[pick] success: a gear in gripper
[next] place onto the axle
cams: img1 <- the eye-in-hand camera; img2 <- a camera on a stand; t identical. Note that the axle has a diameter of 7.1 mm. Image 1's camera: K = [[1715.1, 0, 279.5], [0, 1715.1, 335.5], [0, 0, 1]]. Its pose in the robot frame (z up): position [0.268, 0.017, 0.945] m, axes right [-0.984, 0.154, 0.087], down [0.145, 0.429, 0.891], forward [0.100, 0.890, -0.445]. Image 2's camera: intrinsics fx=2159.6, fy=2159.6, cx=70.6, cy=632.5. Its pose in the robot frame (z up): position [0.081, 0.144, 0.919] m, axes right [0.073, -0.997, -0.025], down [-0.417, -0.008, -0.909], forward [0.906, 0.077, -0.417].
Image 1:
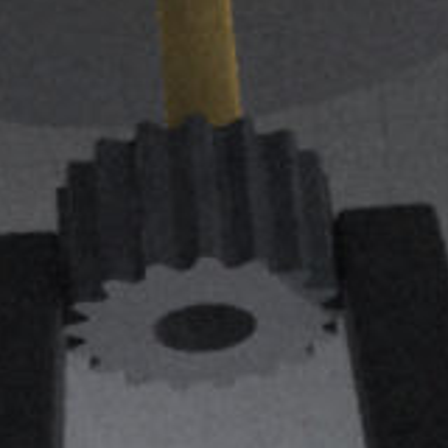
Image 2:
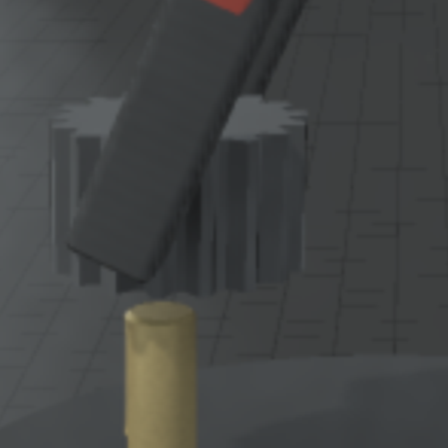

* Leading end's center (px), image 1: (193, 191)
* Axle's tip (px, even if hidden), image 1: (206, 156)
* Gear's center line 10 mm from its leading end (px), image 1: (201, 286)
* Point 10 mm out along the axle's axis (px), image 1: (213, 249)
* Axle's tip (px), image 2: (161, 310)
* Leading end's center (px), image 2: (176, 262)
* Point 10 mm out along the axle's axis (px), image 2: (160, 210)
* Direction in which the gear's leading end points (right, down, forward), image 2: [0.01, 0.90, 0.43]
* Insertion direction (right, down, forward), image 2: [0.03, 0.91, 0.42]
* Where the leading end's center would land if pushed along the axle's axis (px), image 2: (177, 307)
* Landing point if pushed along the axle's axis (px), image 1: (189, 150)

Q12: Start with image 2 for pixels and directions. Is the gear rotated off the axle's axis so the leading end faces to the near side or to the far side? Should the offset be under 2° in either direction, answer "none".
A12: none

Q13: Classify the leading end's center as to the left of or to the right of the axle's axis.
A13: Right

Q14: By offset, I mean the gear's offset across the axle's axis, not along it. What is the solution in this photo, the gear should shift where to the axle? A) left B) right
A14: A

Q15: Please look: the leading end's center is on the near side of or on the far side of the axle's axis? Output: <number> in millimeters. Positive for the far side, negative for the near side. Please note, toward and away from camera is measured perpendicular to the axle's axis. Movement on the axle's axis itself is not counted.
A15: 1.2
